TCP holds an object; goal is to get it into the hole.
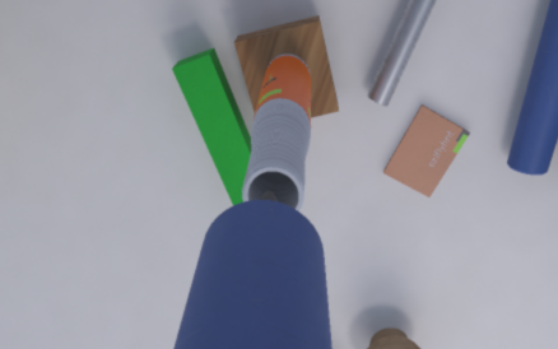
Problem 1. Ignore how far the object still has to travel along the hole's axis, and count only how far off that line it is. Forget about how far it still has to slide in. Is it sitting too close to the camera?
Yes
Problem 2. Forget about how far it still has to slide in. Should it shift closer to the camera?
No
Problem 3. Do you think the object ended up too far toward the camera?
Yes
